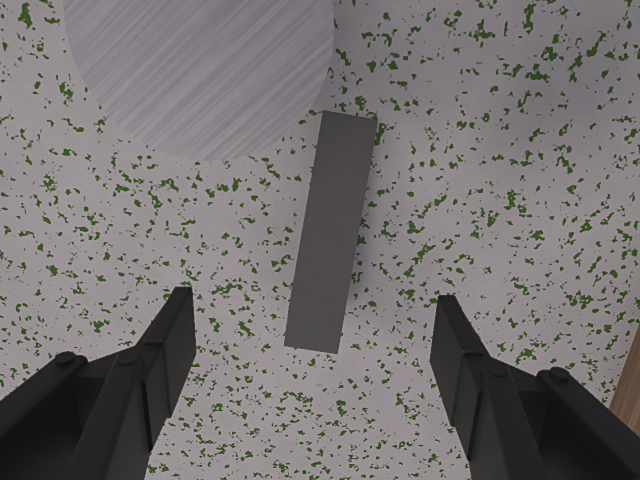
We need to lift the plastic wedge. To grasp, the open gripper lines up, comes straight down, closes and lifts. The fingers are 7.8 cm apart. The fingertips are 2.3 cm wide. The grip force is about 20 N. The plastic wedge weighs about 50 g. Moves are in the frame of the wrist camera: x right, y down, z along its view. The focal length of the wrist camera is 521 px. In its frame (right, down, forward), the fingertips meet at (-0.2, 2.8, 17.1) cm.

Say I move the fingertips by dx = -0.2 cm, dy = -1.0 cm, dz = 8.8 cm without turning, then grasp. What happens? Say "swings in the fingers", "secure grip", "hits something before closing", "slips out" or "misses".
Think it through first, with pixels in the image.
Open fingertips: (233, 274) and (391, 279)
Their height above the table: 1.1 cm
Way in: clear.
The fingers overlap it by 2.3 cm from their tips.
Width at the pads: 2.8 cm
Once gripped, the pads press on it head-on.
Weight: about 50 g
Center of mass: (324, 256), 1.2 cm horizontally from the middle of where it's gripped
The pads can hold that.
Answer: secure grip

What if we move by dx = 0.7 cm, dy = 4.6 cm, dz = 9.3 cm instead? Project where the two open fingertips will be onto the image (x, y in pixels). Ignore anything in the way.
(252, 382) and (406, 387)
